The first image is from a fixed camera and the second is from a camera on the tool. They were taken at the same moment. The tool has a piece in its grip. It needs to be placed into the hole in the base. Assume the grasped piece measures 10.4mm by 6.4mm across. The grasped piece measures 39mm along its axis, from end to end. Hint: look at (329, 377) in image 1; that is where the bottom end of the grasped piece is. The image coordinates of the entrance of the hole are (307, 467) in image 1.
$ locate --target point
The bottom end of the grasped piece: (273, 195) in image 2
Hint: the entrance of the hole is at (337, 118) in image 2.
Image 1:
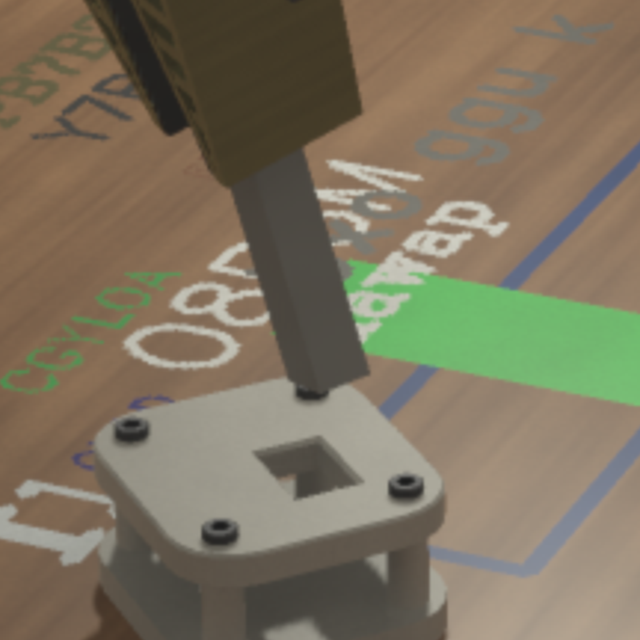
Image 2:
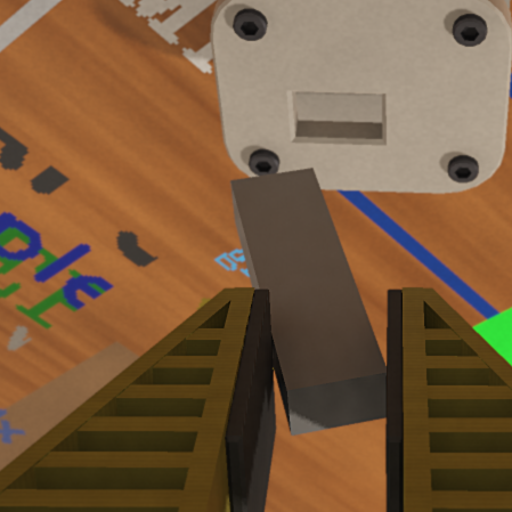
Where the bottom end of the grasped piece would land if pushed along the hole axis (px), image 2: (286, 118)
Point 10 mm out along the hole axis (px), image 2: (331, 168)
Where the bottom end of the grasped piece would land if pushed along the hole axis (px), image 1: (332, 492)
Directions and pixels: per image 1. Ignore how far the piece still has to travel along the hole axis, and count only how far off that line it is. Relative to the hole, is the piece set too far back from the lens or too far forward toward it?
Too far forward toward the lens, 6.2 mm.
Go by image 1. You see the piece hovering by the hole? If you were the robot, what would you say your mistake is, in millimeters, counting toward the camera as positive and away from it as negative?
+6.2 mm
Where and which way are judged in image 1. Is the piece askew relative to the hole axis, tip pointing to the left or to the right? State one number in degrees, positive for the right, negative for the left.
14
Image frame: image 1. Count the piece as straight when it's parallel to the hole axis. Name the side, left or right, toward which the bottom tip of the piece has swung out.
right
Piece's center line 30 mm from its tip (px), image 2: (321, 347)
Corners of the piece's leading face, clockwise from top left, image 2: (230, 180), (313, 167), (315, 209), (235, 222)
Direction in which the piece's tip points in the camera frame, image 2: [-0.23, -0.58, 0.78]
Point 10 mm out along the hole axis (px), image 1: (305, 392)
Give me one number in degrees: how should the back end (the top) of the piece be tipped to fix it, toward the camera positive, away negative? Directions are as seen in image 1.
+13°
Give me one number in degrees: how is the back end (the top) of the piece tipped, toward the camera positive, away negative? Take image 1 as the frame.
-13°
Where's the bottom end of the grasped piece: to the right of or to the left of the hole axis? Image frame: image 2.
Left
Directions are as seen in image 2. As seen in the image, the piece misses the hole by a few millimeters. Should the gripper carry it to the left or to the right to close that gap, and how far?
To the right, 6.7 mm
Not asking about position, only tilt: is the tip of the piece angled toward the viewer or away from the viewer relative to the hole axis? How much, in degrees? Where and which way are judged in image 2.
Away, 12 deg
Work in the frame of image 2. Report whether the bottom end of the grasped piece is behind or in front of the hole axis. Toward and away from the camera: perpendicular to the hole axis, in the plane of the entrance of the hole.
Behind
